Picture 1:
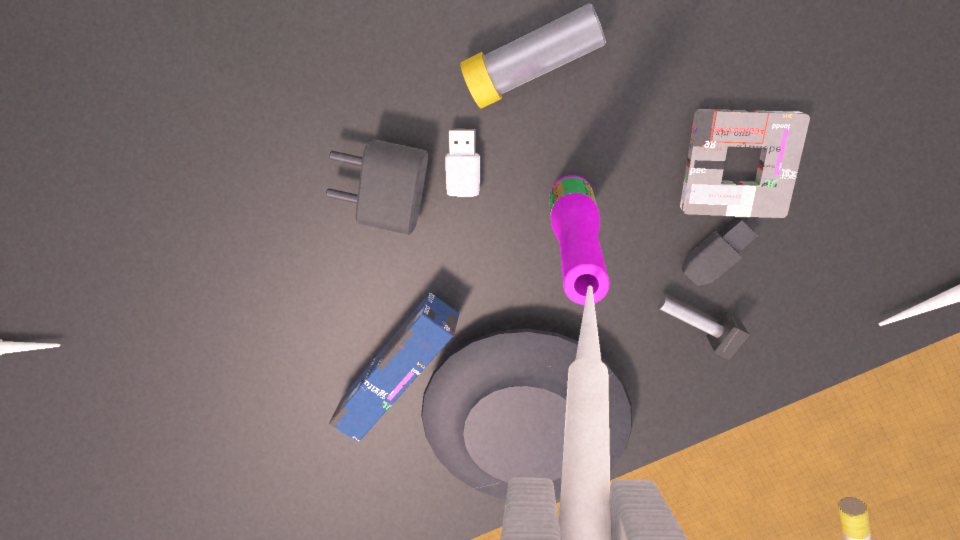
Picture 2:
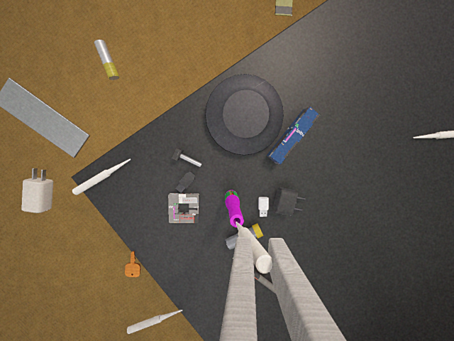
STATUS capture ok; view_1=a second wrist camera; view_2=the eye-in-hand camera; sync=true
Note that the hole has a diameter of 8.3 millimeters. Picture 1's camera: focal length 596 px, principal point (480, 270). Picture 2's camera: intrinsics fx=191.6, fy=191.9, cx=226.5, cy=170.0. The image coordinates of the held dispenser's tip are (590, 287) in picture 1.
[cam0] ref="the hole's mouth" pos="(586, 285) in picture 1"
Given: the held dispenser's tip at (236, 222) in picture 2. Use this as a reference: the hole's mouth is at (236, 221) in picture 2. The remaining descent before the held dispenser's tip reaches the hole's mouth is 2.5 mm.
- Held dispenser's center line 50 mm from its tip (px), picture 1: (587, 394)
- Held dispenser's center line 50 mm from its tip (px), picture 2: (246, 236)
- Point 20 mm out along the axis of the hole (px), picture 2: (238, 228)
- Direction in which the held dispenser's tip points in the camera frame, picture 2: [-0.12, 0.02, 0.99]
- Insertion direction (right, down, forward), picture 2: [-0.04, -0.14, 0.99]
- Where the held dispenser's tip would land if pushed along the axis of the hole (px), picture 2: (236, 221)
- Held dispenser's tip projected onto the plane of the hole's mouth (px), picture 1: (589, 284)
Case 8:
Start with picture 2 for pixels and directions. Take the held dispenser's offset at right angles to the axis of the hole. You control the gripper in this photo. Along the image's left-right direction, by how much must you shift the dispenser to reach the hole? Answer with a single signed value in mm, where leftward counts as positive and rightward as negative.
-1.0 mm
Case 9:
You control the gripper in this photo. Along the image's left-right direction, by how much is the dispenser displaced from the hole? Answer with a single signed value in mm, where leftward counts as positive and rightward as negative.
+1.0 mm
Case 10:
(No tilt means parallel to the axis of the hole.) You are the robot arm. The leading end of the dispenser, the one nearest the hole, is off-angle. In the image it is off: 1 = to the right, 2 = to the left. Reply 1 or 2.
2
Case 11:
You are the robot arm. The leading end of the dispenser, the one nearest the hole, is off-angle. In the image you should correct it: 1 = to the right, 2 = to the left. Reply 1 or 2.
1
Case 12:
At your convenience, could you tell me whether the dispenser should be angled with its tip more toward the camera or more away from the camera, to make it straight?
Toward
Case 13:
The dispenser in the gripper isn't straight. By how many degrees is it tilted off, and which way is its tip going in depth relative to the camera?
8.1°, tip away from the camera
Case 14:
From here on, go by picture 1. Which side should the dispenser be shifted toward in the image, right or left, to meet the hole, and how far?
Left, 1.0 mm
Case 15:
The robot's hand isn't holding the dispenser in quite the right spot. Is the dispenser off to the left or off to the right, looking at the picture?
It's off to the right.
